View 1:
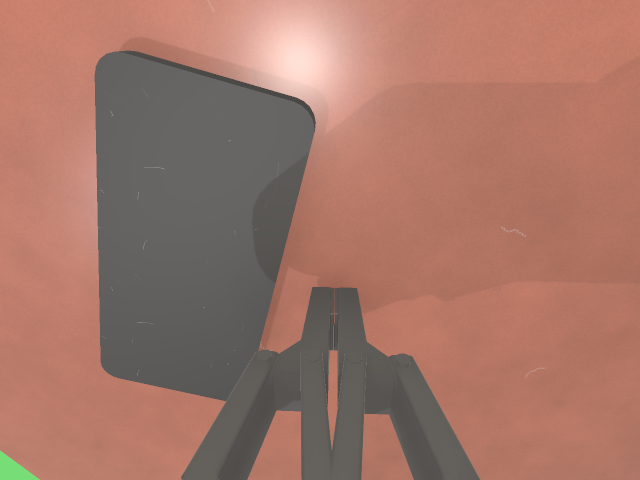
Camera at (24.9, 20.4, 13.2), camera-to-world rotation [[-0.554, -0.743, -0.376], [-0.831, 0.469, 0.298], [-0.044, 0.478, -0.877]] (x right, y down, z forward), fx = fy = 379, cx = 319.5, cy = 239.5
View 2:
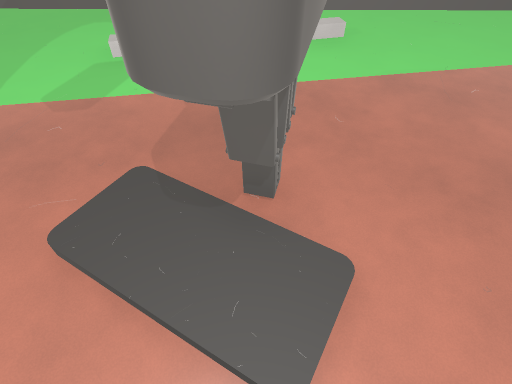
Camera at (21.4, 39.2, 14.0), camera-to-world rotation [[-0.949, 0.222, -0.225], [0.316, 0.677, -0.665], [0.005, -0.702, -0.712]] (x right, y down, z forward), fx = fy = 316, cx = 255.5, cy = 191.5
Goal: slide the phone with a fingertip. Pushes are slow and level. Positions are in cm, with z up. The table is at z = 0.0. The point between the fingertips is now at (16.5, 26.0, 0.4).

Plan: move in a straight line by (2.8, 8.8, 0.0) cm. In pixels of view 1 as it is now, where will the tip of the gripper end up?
(143, 343)

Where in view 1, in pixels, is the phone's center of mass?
(191, 263)

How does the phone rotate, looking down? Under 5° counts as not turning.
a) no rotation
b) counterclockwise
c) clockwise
c
